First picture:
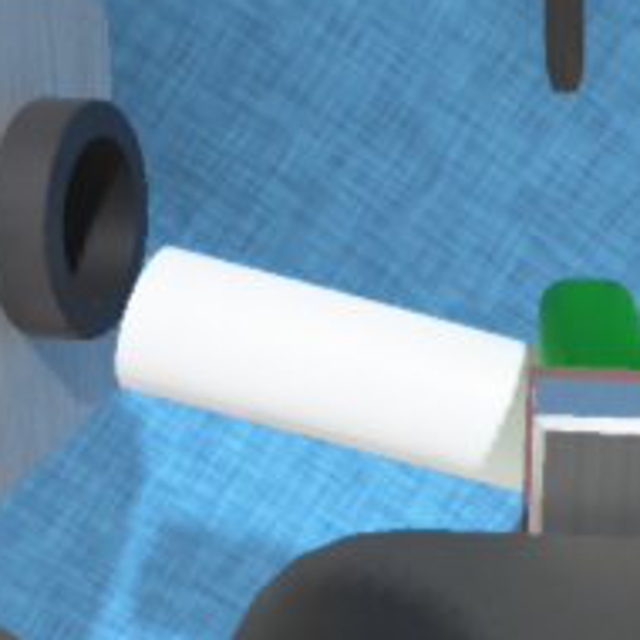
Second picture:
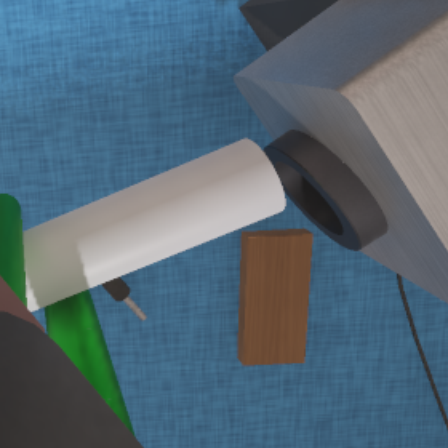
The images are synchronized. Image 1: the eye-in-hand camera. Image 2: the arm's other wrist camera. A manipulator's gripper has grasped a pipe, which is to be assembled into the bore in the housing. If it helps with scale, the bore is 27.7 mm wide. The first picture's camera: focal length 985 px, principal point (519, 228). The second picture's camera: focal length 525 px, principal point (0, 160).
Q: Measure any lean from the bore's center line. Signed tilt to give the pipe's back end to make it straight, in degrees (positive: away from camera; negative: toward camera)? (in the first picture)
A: -4°

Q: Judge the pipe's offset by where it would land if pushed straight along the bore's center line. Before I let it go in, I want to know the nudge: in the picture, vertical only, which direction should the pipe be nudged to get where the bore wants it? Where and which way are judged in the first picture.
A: Up

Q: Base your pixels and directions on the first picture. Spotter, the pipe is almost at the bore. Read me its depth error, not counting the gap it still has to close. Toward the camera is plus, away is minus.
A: -3 mm

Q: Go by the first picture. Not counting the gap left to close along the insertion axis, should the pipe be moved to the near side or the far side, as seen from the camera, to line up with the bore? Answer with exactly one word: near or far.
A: near

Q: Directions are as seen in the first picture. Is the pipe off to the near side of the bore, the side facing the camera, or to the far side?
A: far

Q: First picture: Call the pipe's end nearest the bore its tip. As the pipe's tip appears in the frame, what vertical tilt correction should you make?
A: Tip tilted down
